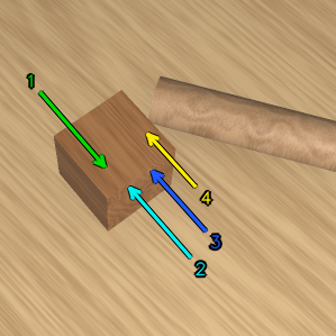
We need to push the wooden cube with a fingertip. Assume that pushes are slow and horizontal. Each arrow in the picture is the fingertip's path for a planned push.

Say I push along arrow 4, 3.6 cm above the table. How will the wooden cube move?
It slides, and turns counterclockwise by about 30° (seen from above).
